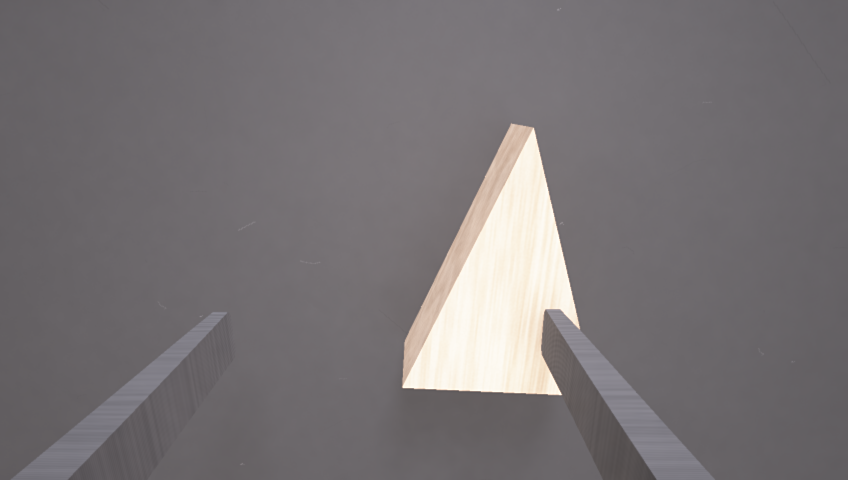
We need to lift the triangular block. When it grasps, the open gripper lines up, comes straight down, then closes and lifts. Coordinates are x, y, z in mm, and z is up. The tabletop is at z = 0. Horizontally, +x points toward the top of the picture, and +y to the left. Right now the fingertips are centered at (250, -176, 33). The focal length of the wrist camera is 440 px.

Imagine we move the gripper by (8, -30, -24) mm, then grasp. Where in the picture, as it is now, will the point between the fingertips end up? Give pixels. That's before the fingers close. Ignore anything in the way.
(470, 281)

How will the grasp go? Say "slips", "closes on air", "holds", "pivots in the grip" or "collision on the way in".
holds

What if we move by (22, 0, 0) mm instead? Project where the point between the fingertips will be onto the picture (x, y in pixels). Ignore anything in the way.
(386, 271)

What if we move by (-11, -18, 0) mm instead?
(442, 359)

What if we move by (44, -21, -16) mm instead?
(451, 194)
